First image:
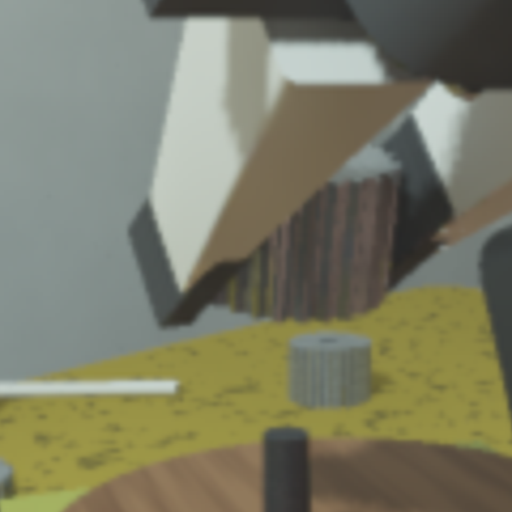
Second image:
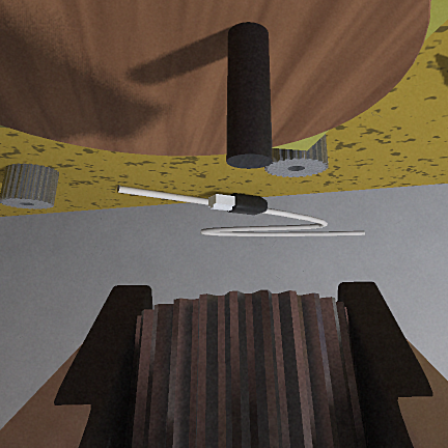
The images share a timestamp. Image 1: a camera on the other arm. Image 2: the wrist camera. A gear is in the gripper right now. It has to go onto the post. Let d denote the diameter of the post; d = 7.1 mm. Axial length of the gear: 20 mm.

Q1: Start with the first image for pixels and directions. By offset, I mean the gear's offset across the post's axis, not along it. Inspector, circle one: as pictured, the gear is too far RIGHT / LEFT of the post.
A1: Right
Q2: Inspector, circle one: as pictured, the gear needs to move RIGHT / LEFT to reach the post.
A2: Left
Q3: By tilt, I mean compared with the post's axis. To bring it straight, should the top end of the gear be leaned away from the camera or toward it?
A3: Lean it 12 degrees away from the camera.
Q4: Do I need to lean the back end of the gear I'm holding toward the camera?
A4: No.
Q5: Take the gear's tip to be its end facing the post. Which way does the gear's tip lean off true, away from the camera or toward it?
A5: Away
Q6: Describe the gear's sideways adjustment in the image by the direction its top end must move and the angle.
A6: Left, 5°
